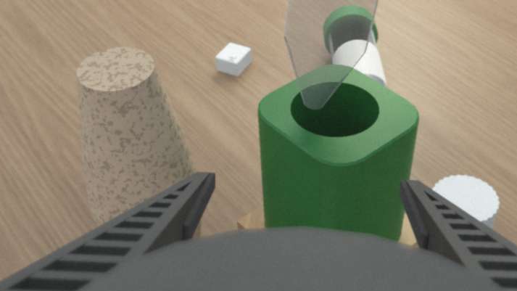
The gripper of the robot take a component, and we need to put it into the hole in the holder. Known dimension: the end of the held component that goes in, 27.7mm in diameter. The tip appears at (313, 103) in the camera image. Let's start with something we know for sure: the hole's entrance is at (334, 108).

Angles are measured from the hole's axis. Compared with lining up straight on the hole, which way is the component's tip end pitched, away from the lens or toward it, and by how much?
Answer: Toward the lens, 5°
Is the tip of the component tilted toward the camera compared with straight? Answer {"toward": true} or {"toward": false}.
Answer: {"toward": true}
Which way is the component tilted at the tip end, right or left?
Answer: Left
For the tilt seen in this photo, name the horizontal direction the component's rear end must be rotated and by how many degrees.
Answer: Left, 8°
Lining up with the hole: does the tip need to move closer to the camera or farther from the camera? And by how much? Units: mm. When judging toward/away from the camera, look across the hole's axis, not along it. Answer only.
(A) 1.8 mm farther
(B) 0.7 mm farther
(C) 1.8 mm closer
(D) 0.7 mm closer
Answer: A
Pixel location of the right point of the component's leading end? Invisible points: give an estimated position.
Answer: (323, 105)
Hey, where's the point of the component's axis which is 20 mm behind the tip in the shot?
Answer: (323, 53)
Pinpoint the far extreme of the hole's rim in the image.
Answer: (335, 81)
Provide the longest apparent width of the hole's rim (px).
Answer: 89
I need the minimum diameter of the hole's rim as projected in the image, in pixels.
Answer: 55
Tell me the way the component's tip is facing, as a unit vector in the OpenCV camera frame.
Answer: [-0.15, 0.75, 0.65]
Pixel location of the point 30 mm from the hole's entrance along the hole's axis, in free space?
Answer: (337, 34)
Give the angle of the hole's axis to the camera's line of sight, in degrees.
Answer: 52
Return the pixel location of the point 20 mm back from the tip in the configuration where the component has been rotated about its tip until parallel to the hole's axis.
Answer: (314, 55)
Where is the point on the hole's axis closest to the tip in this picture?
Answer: (335, 101)
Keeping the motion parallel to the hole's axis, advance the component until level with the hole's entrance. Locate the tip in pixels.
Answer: (313, 110)
